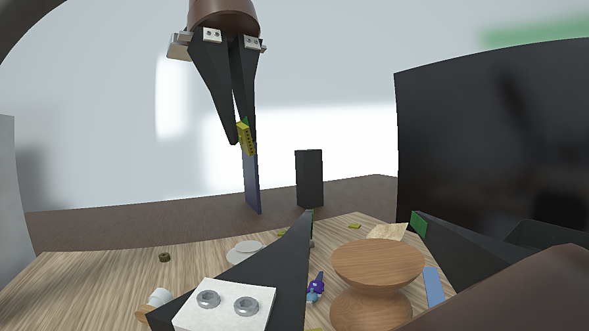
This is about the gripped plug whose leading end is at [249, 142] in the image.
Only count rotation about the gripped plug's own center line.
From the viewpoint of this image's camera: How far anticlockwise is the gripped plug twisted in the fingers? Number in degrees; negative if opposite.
+22

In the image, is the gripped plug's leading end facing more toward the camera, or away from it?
toward

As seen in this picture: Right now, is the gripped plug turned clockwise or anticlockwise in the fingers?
anticlockwise

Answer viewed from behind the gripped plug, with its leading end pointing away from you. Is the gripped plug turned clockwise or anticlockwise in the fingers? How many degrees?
clockwise, 22°
